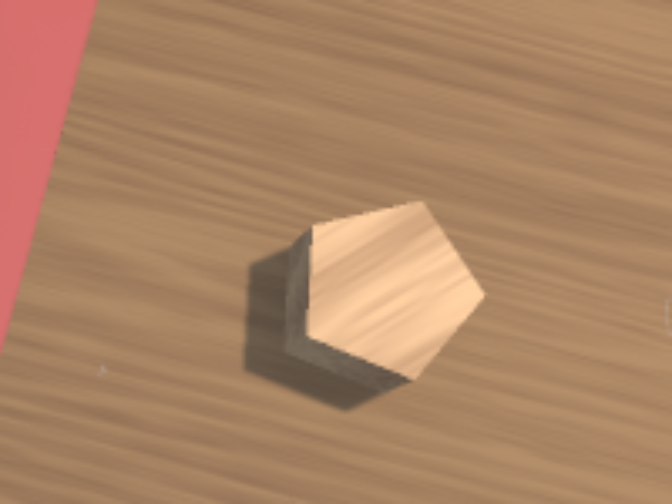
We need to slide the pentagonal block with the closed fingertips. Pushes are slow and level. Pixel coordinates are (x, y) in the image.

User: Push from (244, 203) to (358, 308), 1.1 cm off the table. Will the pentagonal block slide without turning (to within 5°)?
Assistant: No.
